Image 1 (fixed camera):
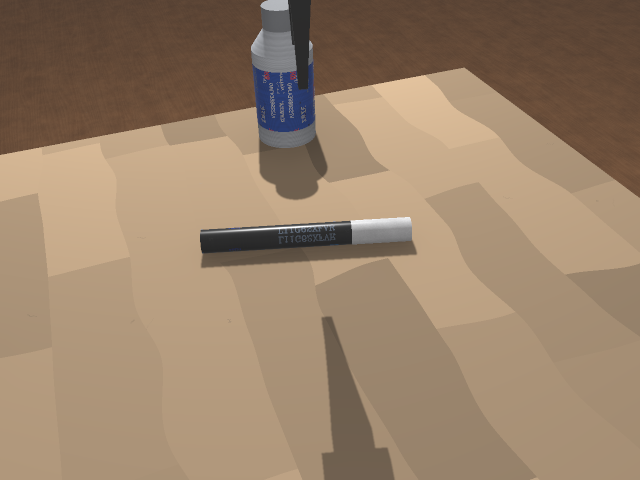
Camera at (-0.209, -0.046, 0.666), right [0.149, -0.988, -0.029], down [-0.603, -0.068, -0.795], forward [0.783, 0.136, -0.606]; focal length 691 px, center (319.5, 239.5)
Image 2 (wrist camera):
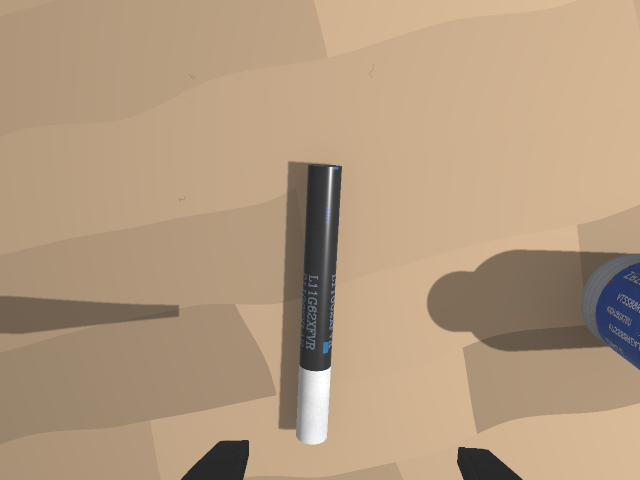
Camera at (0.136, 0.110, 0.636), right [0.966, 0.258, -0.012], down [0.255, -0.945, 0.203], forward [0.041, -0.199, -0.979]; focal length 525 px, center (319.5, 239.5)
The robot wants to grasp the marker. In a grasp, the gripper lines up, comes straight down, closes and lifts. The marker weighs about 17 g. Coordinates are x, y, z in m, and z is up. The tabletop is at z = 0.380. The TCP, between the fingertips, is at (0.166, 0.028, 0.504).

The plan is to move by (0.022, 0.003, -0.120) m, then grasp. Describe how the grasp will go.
A finger hits the marker on the way in.
